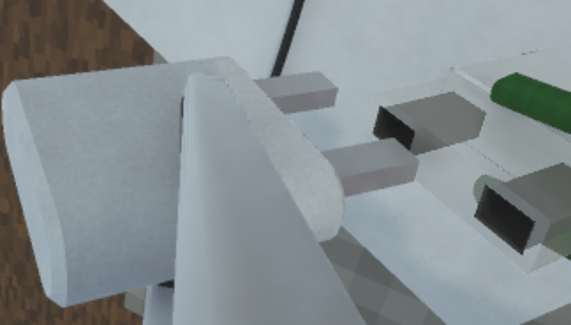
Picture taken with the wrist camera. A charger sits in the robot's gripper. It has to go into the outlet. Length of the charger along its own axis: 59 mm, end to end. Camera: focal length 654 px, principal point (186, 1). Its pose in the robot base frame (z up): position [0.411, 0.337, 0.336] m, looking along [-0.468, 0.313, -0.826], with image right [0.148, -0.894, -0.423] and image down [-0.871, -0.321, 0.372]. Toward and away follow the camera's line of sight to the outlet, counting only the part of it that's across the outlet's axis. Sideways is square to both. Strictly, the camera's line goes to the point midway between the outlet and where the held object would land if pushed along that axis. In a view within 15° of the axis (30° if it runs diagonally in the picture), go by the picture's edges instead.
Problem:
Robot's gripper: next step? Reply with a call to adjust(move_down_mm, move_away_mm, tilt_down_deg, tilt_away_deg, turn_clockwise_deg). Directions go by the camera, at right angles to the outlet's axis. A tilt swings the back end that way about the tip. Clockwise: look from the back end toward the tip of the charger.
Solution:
adjust(11.1, -12.2, 3, -4, 0)

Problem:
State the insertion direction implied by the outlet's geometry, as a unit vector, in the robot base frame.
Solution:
[0.00, -0.61, -0.79]

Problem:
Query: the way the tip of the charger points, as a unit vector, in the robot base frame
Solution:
[0.01, -0.68, -0.74]

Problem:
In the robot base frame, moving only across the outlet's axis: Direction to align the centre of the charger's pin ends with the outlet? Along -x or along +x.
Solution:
+x

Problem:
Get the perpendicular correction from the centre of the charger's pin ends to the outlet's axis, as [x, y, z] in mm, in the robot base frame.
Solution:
[2.3, -12.9, 10.0]
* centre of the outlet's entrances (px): (443, 172)
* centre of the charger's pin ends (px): (364, 120)
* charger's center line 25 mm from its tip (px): (237, 142)
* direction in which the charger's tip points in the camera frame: [0.92, -0.07, 0.39]
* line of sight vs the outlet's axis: 45 deg
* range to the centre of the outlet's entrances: 11.2 cm
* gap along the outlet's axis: 1.3 mm
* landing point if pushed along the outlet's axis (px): (369, 119)
